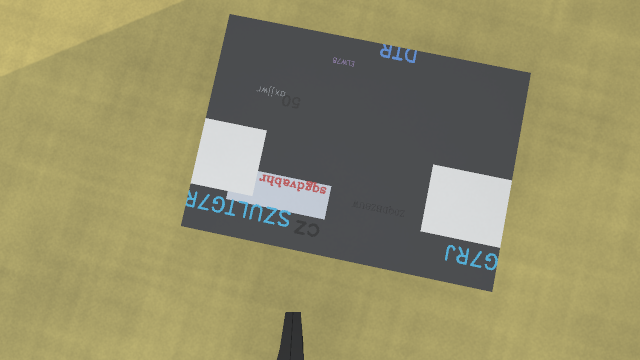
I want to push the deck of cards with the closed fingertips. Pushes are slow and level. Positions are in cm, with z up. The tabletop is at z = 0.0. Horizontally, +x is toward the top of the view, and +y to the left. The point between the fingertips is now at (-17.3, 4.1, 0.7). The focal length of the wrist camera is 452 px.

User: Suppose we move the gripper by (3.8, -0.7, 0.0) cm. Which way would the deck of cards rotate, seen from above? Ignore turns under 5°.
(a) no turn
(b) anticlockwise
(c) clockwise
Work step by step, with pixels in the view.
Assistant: The push goes from (294, 324) to (317, 192).
In the view, it goes mostly up.
The center of mass is at (355, 153).
The push's line passes left of the center of mass.
Pushing up, left of the center of mass, turns it clockwise.
Answer: c

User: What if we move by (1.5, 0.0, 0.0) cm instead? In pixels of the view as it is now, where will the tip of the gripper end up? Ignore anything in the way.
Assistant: (295, 271)

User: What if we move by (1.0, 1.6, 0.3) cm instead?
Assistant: (239, 291)
